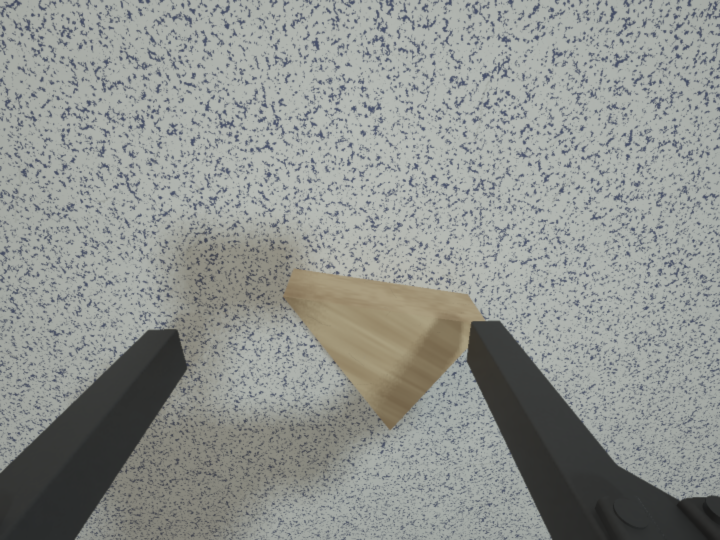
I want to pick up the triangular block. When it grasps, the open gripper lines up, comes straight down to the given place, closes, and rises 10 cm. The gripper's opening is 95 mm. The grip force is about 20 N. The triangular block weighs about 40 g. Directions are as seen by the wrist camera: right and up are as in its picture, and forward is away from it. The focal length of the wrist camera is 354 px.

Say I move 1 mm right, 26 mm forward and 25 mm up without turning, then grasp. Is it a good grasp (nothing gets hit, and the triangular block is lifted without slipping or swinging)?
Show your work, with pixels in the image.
Open fingertips: [218, 273] and [452, 268]
Their height above the table: 13 mm
Way in: clear.
The fingers overlap it by 14 mm from their tips.
They meet a corner or a slope.
That's too steep for friction to hold.
Answer: No

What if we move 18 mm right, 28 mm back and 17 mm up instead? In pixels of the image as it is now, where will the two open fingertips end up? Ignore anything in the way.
[196, 306] and [570, 296]

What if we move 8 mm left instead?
[158, 349] and [444, 342]

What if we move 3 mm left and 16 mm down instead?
[173, 399] and [459, 391]

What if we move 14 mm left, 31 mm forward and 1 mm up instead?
[186, 330] and [412, 324]
